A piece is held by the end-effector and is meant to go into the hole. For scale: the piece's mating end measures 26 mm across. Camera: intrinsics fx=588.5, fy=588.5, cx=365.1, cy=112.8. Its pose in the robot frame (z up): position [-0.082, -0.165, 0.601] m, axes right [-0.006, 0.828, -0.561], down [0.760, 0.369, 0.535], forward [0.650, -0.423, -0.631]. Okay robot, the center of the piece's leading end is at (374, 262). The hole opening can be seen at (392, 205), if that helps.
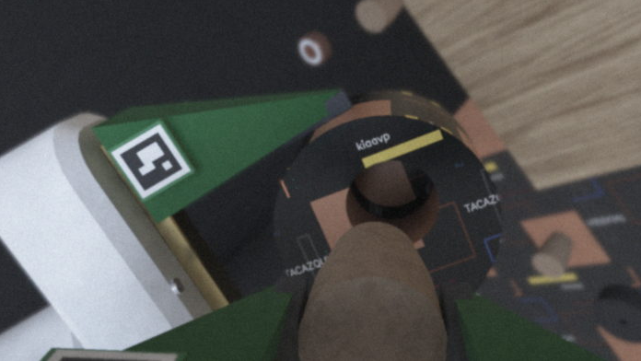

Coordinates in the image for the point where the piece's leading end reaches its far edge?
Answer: (374, 300)
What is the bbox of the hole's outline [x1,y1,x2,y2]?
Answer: [345, 160, 438, 248]
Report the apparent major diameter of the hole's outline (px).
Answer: 93
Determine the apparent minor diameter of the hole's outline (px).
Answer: 87
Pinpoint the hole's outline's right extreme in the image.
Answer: (438, 205)
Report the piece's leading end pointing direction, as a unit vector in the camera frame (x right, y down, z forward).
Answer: [0.03, -0.22, 0.98]
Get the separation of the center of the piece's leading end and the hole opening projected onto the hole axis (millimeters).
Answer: 30
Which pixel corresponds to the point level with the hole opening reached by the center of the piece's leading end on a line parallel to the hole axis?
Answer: (376, 212)
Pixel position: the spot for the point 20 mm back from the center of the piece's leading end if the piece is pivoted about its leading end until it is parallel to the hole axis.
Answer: (372, 307)
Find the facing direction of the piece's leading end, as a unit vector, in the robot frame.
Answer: [0.47, -0.47, -0.75]
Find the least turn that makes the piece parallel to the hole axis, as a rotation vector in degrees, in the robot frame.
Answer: [0, 0, 0]
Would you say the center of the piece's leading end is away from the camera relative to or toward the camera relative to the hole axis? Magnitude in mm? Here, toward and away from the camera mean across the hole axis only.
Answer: 2 mm away
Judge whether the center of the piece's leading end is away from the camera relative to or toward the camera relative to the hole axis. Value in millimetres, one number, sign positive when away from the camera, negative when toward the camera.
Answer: 2
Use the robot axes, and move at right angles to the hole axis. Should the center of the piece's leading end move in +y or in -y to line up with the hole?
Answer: +y
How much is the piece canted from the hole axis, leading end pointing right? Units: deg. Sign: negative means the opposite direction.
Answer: 0
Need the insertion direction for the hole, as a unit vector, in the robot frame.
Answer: [0.47, -0.46, -0.75]
